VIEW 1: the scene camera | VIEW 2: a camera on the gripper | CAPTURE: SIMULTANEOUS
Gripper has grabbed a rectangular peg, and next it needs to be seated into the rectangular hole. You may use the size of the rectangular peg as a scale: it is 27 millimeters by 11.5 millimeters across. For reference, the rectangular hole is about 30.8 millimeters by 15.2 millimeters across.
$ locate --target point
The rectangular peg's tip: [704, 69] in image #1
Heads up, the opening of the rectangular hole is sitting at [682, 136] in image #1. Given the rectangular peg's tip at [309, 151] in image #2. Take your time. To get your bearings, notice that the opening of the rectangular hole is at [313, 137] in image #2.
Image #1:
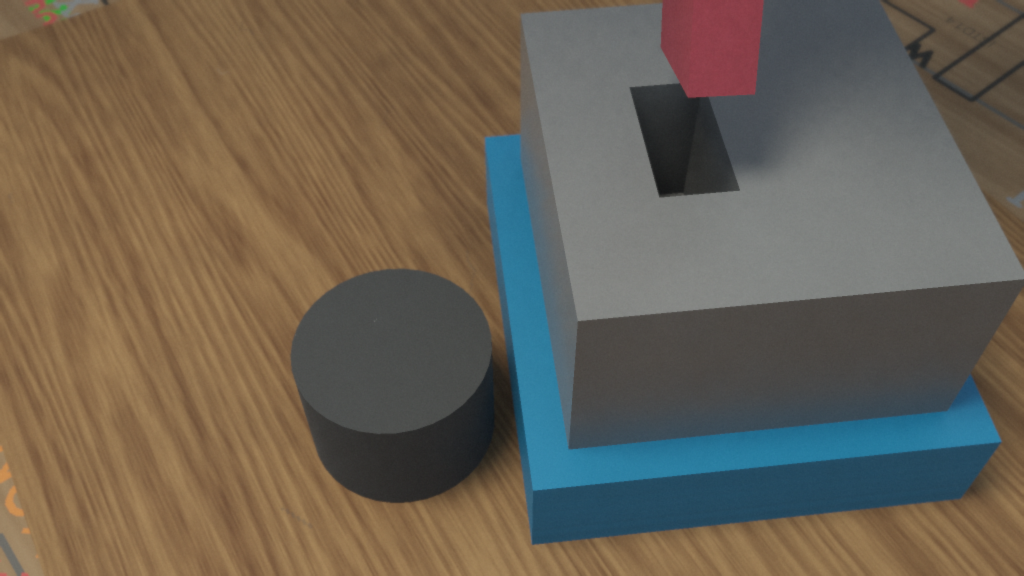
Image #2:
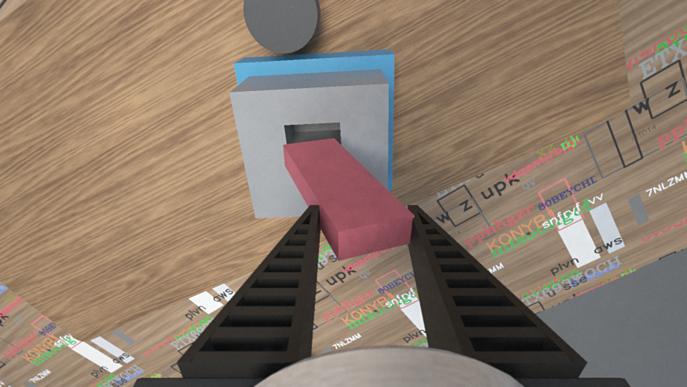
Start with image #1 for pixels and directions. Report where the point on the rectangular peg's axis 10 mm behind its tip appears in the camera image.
[708, 14]

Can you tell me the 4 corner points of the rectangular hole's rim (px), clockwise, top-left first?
[629, 87], [703, 81], [740, 190], [659, 197]

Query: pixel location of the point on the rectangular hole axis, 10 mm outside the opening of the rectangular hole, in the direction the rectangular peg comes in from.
[688, 97]

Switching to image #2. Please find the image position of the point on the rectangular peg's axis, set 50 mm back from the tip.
[344, 195]

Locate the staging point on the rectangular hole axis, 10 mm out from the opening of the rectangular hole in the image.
[311, 143]

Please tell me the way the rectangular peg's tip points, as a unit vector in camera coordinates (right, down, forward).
[-0.35, -0.45, 0.82]

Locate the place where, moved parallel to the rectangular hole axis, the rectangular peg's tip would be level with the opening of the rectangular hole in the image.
[312, 140]

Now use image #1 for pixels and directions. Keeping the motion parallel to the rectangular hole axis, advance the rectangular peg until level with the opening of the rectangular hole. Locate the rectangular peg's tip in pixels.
[692, 138]

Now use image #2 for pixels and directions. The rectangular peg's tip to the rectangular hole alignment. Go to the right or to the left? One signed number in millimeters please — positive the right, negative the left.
0

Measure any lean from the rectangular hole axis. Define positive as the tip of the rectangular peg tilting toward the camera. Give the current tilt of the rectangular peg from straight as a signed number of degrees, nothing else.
-6

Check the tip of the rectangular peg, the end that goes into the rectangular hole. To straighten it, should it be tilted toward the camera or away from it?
Toward the camera

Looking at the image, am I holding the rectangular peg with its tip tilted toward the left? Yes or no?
Yes

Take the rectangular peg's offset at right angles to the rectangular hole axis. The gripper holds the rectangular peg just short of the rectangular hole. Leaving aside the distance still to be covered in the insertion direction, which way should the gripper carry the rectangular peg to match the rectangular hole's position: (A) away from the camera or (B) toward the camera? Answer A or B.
B

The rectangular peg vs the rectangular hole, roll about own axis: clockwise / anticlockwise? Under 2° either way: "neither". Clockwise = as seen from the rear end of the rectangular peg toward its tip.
clockwise

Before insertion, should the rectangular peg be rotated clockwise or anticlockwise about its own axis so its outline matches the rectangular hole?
anticlockwise
